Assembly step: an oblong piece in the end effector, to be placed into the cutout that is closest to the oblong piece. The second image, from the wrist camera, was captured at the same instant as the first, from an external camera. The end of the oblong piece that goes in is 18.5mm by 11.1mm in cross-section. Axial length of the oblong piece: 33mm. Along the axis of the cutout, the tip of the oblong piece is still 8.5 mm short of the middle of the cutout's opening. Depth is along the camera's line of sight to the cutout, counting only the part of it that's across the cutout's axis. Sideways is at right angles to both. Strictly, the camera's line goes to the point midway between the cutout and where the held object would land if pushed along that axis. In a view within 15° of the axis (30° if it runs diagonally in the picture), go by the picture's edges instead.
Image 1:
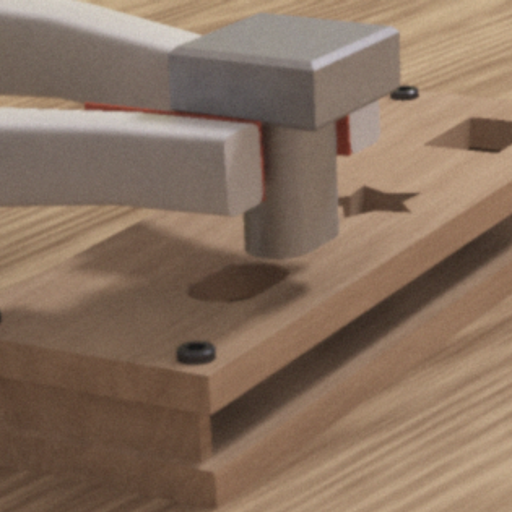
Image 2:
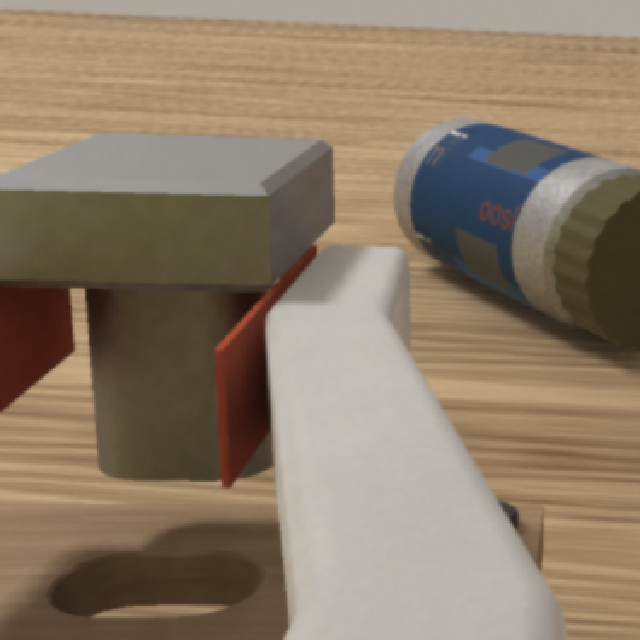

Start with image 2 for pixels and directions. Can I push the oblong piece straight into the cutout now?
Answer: Not yet. Move the oblong piece 4 mm to the left and 10 mm nearer to the camera. Then guide it straight in.

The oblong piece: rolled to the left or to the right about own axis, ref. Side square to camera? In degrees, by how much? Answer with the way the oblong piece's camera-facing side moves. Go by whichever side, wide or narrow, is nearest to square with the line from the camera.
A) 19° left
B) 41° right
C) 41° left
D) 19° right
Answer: A
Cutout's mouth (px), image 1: [237, 281]
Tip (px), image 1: [292, 240]
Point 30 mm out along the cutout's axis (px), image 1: [226, 102]
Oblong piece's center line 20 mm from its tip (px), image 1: [287, 119]
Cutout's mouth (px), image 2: [158, 582]
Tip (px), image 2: [191, 459]
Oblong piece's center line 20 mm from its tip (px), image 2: [180, 280]
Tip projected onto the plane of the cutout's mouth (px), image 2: [195, 531]
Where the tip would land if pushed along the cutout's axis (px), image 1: [294, 291]

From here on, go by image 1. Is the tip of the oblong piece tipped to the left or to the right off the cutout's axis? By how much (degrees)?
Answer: 1° left
